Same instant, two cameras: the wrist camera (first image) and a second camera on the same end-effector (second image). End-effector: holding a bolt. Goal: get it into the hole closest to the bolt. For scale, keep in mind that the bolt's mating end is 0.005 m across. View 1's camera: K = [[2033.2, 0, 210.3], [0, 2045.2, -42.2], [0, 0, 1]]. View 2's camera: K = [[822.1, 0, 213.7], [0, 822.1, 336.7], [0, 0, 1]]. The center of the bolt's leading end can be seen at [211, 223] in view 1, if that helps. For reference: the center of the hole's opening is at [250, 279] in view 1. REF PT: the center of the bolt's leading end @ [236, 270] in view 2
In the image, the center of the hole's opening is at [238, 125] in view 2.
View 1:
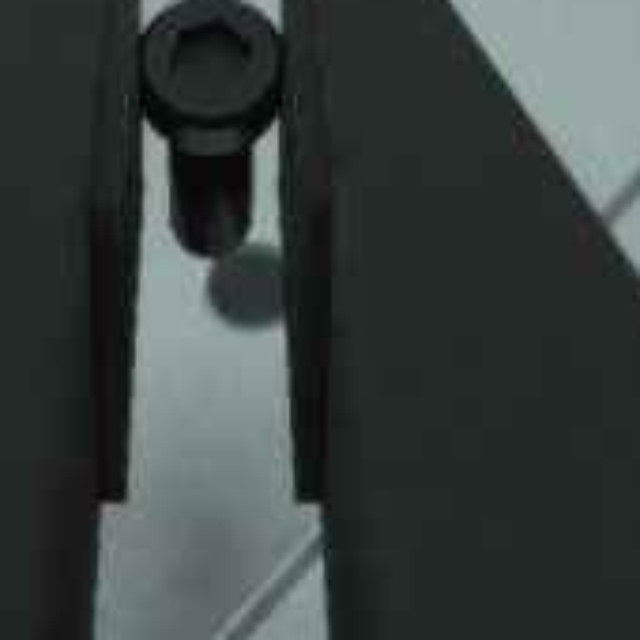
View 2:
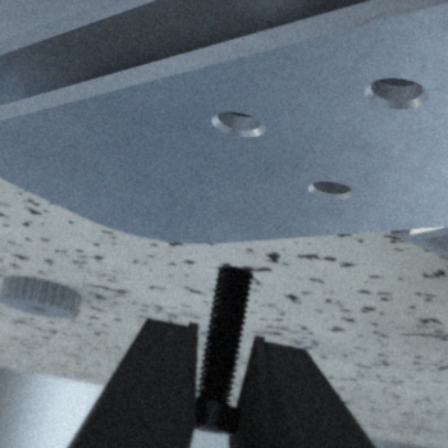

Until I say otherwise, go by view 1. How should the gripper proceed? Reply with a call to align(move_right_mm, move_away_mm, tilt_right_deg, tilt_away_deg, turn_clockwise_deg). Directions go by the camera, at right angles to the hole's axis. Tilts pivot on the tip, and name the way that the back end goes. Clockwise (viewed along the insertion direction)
align(2.7, 5.3, 0, 0, 0)
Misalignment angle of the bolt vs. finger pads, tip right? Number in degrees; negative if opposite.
0
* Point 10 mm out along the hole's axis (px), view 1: [253, 224]
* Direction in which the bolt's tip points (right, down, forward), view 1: [0.00, 0.50, 0.87]
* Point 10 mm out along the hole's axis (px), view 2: [226, 189]
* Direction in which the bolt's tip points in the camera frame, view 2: [0.18, -0.97, 0.17]
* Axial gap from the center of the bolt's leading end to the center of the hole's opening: 22.8 mm
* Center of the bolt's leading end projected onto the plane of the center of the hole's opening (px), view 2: [264, 114]
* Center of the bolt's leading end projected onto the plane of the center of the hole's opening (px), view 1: [211, 350]
